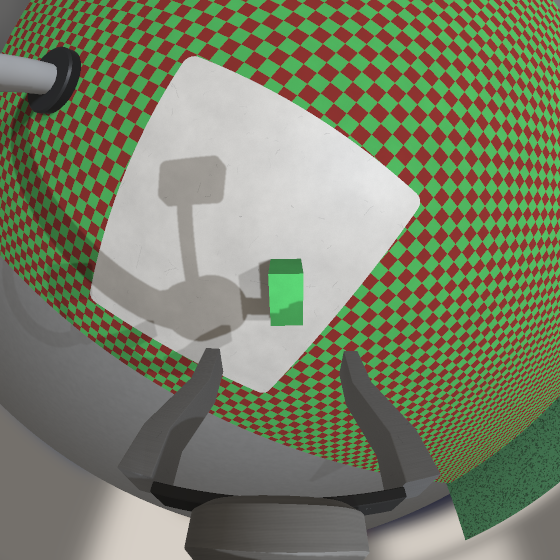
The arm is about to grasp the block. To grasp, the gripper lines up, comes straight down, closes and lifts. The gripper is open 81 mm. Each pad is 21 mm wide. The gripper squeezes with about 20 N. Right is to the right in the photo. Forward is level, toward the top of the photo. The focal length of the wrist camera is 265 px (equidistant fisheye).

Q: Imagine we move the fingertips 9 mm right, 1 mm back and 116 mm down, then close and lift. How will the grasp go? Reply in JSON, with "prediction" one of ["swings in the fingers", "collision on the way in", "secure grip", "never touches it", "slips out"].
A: {"prediction": "secure grip"}

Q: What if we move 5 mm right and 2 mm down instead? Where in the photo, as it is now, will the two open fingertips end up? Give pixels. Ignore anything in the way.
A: (228, 359) and (347, 361)

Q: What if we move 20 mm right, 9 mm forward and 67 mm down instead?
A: (258, 302) and (351, 303)
